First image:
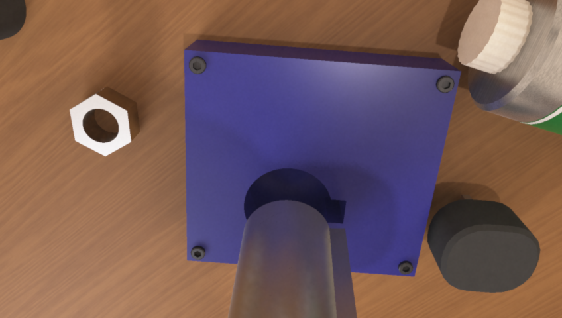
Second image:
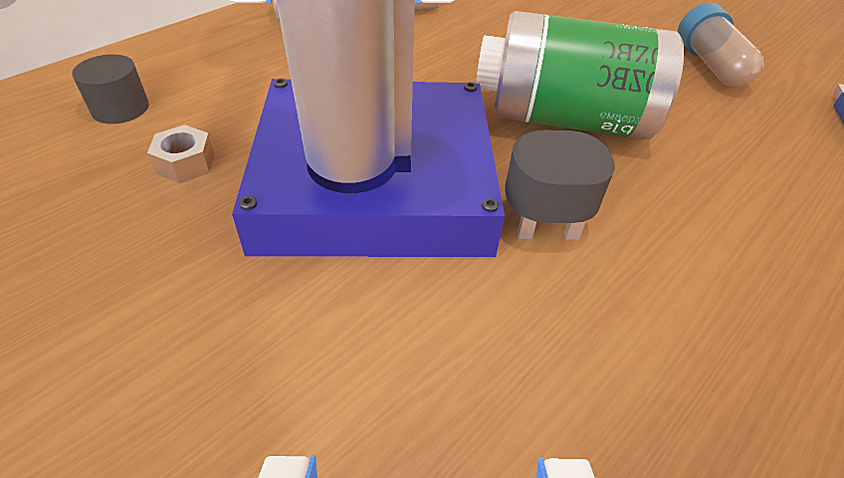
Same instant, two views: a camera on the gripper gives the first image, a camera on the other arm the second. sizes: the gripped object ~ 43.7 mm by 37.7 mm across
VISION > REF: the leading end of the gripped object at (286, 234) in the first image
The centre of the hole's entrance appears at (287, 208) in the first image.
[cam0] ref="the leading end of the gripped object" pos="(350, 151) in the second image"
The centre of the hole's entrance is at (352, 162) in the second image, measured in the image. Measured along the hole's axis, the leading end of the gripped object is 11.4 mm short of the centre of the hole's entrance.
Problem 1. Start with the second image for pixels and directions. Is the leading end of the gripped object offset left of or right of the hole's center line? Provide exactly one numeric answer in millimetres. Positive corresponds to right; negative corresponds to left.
-0.4
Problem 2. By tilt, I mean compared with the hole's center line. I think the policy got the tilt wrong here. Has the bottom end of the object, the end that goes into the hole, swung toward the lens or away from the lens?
away
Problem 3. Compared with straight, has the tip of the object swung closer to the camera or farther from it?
farther
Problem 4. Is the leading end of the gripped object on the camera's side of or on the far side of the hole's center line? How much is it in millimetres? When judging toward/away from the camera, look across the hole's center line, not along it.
camera's side, 6.7 mm
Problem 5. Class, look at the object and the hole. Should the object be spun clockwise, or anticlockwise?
clockwise
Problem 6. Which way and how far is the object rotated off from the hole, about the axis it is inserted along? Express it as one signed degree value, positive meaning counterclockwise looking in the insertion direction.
+4.2°
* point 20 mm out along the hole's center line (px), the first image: (287, 232)
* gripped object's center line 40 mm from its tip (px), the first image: (283, 304)
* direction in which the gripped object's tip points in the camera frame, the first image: [0.03, -0.48, 0.88]
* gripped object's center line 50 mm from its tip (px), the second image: (340, 46)
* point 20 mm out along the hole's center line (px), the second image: (349, 125)
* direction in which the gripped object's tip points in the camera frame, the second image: [-0.03, 0.61, 0.79]
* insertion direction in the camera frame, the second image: [-0.04, 0.68, 0.73]
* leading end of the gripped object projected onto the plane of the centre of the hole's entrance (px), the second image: (352, 172)
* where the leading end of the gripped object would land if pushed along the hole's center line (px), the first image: (287, 220)
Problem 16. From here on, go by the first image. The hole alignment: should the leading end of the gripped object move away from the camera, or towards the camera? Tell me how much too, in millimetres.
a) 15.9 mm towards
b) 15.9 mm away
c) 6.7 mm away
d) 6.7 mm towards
d
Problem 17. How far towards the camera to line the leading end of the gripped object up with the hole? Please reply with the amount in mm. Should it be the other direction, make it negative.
6.7
